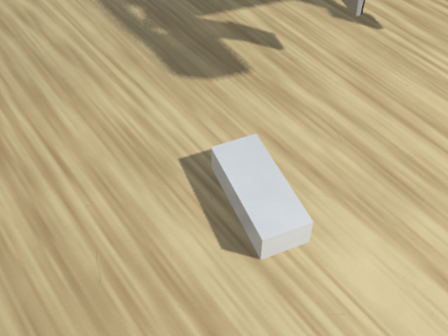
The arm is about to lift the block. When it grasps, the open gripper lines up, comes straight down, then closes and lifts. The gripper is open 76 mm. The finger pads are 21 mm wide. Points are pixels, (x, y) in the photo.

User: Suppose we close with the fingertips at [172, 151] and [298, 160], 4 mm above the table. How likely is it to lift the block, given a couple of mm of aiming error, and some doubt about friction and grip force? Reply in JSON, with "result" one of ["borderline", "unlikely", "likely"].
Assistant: {"result": "borderline"}
